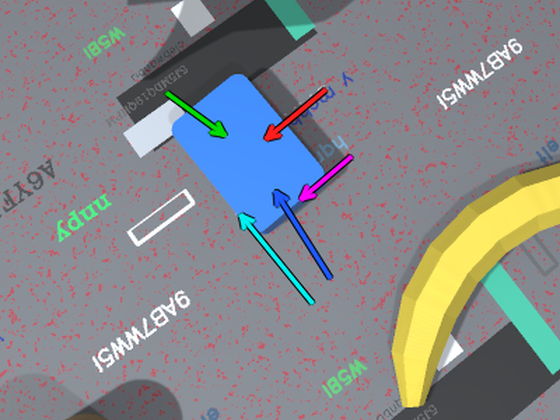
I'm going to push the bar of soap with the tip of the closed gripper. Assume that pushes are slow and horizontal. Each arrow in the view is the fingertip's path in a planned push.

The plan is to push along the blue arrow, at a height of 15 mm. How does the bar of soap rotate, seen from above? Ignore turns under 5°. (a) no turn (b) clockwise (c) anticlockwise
a
